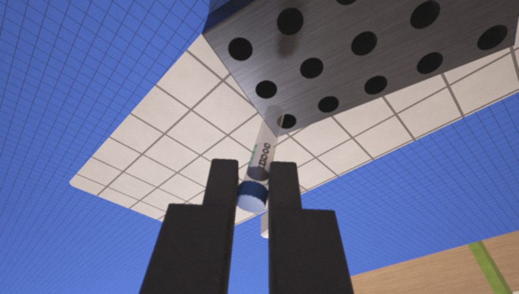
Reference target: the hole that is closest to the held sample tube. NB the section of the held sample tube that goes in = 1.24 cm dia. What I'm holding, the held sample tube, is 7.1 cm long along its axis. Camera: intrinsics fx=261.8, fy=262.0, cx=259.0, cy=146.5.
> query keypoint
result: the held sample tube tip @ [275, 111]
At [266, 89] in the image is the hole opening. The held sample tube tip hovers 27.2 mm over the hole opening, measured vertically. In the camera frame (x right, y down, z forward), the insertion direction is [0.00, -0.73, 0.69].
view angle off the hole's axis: 34 deg
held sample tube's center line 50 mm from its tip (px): [258, 170]
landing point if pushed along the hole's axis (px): [273, 88]
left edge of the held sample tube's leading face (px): [266, 111]
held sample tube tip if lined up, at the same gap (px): [266, 113]
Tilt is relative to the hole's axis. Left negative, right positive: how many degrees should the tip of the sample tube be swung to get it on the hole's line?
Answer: -12°
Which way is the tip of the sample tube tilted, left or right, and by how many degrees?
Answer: Right, 12 degrees
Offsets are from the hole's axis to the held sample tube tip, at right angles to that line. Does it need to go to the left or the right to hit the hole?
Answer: left
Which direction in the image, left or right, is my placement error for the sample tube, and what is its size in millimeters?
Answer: Right, 5.4 mm
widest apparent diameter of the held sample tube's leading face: 17 px
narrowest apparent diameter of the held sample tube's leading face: 13 px
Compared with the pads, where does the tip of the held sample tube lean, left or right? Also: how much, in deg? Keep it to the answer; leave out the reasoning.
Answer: right, 11 deg
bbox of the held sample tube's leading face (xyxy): [266, 105, 283, 118]
